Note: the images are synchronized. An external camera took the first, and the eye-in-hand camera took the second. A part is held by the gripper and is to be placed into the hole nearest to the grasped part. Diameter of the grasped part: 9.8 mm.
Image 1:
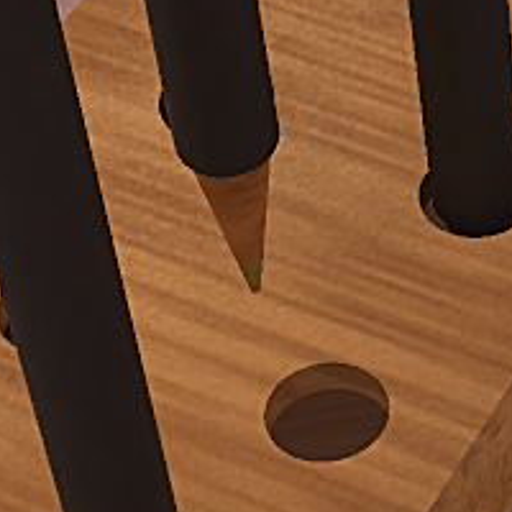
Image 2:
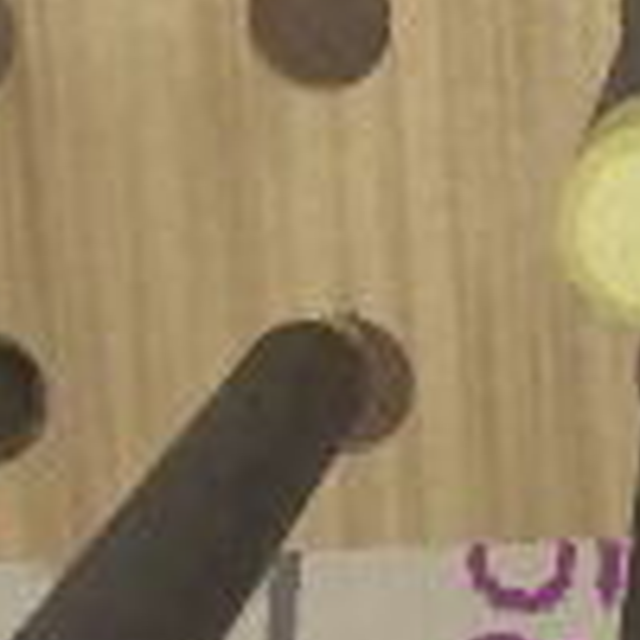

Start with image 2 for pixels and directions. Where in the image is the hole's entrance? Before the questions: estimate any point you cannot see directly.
[343, 385]

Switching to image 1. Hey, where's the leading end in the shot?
[255, 289]

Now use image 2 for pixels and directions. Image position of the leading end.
[352, 317]

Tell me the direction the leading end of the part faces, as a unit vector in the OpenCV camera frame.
[0.00, -0.25, 0.97]

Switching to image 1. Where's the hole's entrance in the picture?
[326, 411]

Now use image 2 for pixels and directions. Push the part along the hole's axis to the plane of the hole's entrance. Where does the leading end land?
[368, 292]

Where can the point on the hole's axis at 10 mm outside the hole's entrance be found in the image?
[328, 409]

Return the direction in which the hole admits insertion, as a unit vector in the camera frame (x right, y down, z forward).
[-0.03, -0.22, 0.98]

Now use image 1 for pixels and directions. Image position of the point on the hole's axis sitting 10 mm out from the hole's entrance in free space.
[316, 348]

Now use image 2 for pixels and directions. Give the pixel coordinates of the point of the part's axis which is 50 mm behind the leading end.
[238, 477]

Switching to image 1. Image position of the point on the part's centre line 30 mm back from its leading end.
[217, 87]

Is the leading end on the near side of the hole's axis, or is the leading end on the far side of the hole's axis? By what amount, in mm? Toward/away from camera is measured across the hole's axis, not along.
Far side, 7 mm

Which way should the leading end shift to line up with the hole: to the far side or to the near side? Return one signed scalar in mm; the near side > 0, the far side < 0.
7

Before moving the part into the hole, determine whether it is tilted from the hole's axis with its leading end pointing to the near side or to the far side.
Far side

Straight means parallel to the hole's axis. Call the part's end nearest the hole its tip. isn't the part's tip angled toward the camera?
no

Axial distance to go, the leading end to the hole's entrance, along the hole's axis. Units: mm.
12 mm

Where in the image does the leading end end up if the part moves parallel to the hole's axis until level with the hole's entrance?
[269, 364]

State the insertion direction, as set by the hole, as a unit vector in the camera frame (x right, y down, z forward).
[0.05, 0.63, 0.78]
